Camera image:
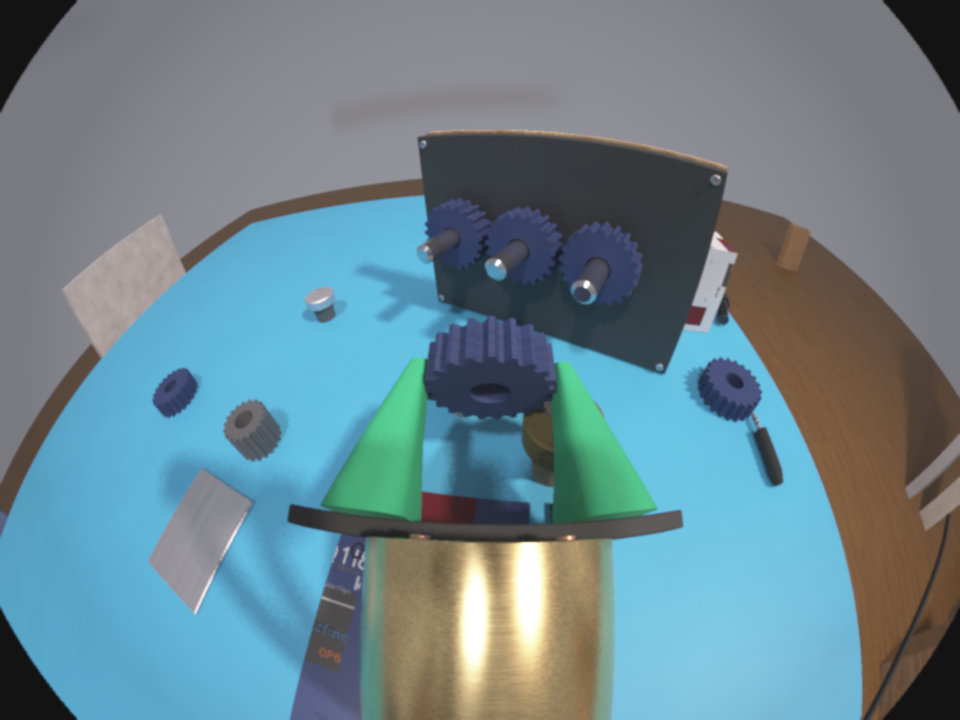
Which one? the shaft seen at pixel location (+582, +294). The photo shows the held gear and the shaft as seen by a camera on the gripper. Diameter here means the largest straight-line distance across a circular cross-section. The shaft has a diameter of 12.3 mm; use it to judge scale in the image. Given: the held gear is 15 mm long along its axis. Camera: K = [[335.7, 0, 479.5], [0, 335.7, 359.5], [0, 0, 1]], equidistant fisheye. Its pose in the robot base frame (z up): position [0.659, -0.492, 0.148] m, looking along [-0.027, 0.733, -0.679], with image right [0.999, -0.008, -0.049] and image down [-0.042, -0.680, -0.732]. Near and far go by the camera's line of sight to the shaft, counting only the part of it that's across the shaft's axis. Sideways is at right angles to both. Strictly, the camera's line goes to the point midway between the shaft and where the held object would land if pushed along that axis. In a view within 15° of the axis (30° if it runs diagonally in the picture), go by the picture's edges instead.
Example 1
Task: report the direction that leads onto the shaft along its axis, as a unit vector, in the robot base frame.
[0.52, 0.85, 0.00]
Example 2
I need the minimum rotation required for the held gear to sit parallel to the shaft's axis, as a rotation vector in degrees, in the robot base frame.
[-12, 8, -29]
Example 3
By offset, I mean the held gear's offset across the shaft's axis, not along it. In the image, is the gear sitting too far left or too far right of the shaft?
Left
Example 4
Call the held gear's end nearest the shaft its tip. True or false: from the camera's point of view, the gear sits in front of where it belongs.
False
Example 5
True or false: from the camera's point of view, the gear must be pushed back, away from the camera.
False
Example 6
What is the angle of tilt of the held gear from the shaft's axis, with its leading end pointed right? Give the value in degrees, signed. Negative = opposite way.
-32.0
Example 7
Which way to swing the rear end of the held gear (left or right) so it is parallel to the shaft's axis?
left
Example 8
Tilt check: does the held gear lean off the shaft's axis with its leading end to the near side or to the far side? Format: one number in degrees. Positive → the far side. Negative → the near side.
-1.1
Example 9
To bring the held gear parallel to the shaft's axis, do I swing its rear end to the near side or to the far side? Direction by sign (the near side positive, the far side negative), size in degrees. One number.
1.1
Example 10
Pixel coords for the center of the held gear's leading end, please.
(490, 356)
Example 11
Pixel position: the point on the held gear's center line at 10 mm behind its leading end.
(490, 381)
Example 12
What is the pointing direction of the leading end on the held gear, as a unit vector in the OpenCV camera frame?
[0.02, -0.84, 0.55]
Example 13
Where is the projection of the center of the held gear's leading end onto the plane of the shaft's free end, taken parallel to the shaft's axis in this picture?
(549, 286)
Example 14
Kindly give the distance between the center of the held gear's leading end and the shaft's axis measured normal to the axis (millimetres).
16.5 mm
